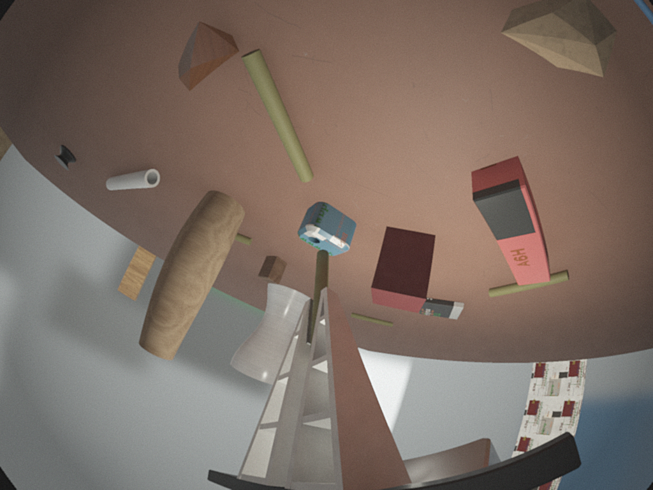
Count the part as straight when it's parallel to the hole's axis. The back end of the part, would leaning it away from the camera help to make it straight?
Yes
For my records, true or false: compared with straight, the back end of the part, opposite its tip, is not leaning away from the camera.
True
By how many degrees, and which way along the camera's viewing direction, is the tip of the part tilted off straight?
31° away from the camera
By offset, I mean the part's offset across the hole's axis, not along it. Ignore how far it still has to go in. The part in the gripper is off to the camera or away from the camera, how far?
Away from the camera, 3.5 mm.
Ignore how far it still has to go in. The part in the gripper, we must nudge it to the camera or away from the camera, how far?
To the camera, 3.5 mm.
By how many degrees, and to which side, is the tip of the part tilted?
10° to the left
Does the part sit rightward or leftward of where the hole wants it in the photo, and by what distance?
Rightward, 7.1 mm
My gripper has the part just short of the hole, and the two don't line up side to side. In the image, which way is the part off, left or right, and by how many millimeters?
Right, 7.1 mm
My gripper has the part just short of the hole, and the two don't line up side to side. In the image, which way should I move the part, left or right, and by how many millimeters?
Left, 7.1 mm
